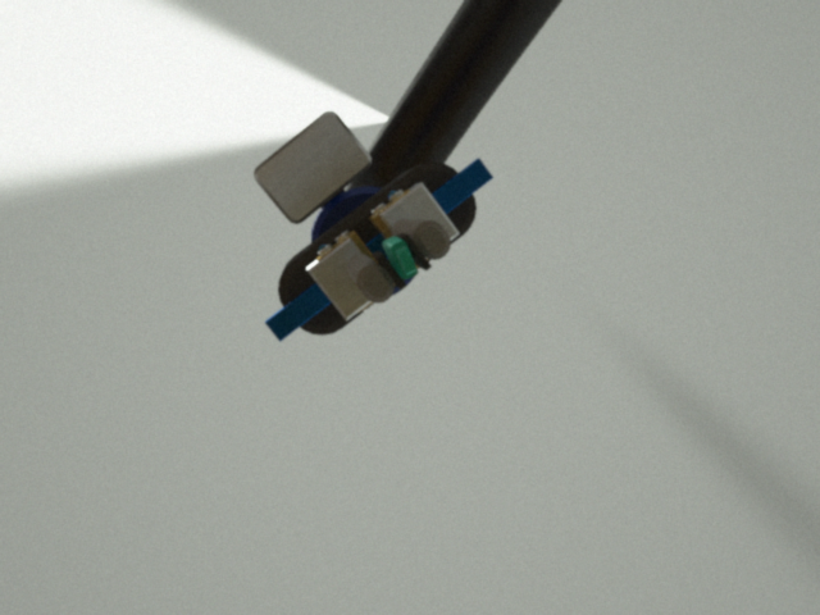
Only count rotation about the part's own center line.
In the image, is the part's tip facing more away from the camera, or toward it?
toward
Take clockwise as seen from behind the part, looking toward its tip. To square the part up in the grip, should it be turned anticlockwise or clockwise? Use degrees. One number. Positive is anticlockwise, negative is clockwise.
-14
